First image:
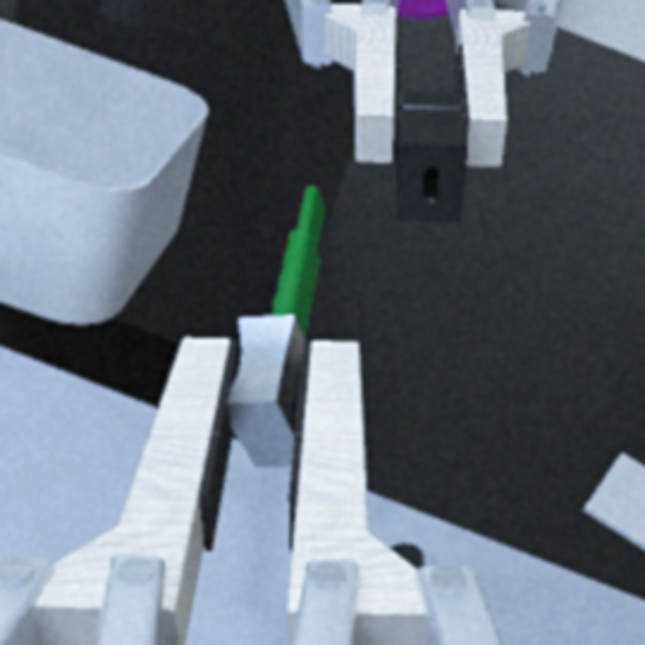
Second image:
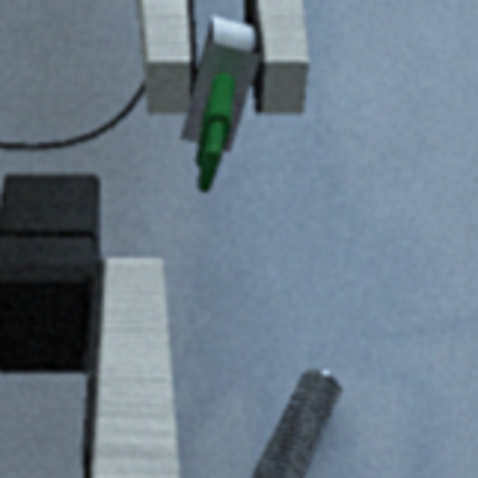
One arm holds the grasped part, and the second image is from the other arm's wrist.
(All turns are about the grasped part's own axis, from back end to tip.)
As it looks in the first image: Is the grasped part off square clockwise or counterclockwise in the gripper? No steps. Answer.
Counterclockwise
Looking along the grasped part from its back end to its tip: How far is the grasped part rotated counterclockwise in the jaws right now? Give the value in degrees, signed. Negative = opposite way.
14.5
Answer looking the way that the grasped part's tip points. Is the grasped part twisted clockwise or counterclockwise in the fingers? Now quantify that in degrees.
Counterclockwise, 14.5°
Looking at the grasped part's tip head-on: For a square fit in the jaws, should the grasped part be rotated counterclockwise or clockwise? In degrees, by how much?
Counterclockwise, 14.5°
